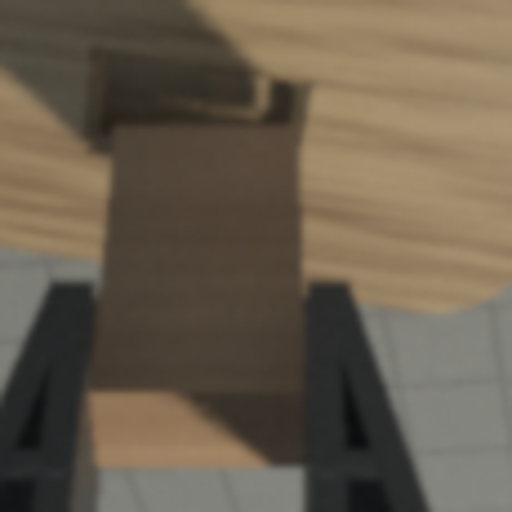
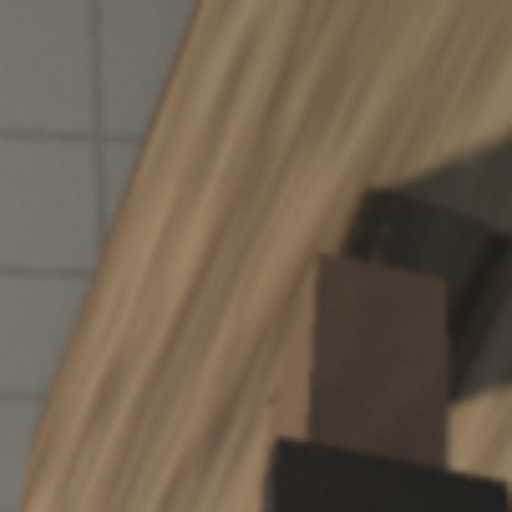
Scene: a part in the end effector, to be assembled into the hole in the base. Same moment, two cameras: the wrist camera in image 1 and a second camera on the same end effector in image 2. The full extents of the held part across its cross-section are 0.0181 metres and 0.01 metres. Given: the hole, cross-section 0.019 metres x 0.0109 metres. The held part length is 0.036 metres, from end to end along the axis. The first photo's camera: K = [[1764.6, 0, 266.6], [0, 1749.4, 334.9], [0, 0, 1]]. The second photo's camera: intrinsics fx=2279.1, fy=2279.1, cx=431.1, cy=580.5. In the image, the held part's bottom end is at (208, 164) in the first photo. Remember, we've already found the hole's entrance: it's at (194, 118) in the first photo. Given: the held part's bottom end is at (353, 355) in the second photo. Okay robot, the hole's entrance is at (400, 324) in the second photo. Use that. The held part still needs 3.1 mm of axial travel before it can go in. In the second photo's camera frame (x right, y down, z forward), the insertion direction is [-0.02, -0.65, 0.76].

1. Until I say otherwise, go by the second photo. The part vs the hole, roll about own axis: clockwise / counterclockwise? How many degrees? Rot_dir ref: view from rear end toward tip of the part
counterclockwise, 7 degrees

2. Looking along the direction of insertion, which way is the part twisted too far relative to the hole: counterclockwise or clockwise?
counterclockwise

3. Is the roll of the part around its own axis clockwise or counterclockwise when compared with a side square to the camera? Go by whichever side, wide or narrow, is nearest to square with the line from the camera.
clockwise

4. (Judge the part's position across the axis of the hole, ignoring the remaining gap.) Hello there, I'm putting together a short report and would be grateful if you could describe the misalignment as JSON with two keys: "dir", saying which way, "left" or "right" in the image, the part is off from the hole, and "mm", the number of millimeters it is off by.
{"dir": "left", "mm": 3.6}

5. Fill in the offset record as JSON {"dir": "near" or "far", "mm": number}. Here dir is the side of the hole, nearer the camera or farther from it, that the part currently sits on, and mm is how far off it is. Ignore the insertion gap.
{"dir": "far", "mm": 0.8}

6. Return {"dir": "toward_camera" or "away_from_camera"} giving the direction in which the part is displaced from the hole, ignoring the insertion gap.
{"dir": "away_from_camera"}

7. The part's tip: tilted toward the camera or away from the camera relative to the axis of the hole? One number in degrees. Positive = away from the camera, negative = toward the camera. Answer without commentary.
-5
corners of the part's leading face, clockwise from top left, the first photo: (114, 125), (299, 125), (298, 201), (120, 201)
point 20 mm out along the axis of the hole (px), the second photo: (403, 482)
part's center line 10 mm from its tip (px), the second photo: (350, 443)
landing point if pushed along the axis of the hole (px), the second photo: (353, 333)
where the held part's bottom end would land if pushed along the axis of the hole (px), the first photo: (212, 144)

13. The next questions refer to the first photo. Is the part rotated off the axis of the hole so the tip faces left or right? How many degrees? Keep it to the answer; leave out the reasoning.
left, 5 degrees

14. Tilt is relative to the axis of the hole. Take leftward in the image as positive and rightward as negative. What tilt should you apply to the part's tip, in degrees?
-5°
